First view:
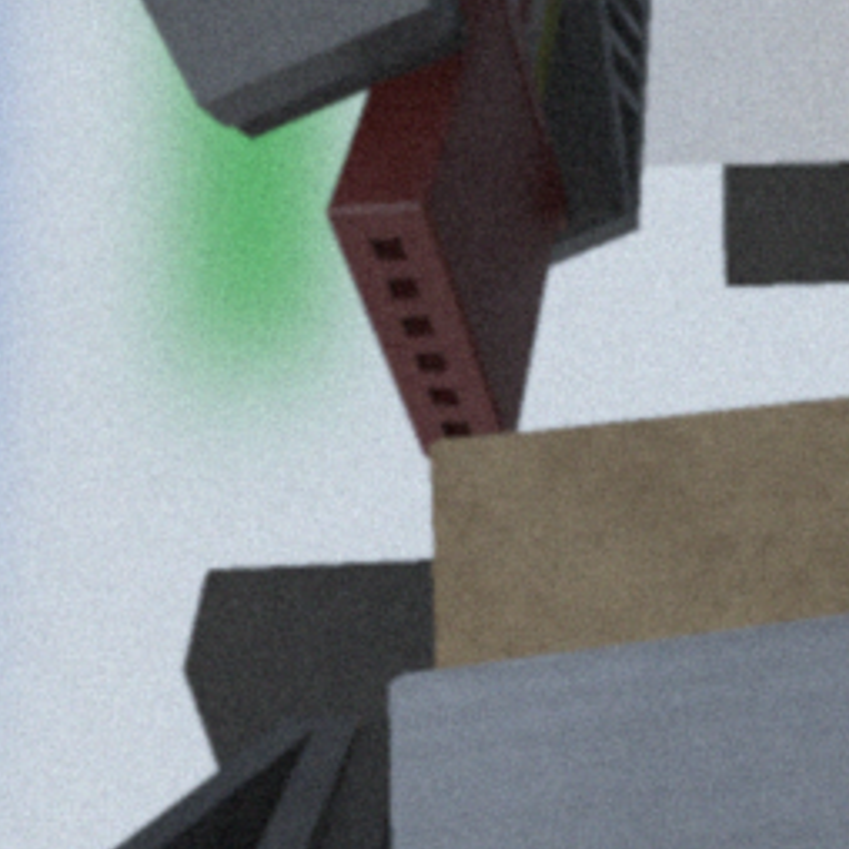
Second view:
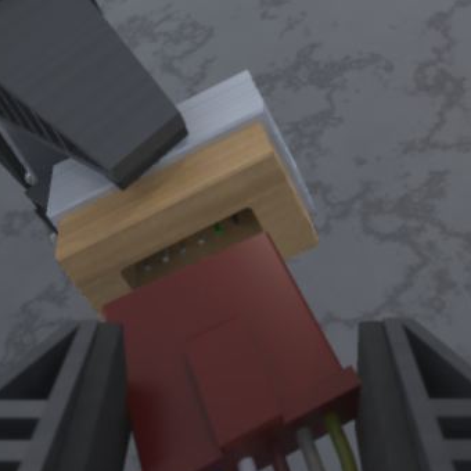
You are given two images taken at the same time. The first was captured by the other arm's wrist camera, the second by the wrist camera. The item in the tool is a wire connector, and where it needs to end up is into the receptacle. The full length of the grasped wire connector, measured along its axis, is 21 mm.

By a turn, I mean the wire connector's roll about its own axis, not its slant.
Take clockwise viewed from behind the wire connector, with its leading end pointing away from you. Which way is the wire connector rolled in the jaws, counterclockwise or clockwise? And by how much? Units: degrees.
9° counterclockwise

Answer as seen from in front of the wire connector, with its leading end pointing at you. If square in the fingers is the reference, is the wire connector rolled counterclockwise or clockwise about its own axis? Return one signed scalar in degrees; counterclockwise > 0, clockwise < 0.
-9
